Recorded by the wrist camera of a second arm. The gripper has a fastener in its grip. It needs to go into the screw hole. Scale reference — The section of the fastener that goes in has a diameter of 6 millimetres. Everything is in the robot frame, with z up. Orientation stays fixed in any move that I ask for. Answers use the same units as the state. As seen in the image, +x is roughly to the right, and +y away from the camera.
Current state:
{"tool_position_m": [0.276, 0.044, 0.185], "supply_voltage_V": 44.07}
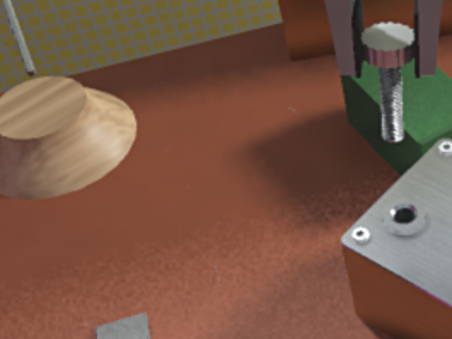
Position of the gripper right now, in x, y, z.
[0.276, 0.044, 0.185]

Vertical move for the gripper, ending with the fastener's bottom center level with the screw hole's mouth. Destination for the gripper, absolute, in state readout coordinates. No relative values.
[0.276, 0.044, 0.153]
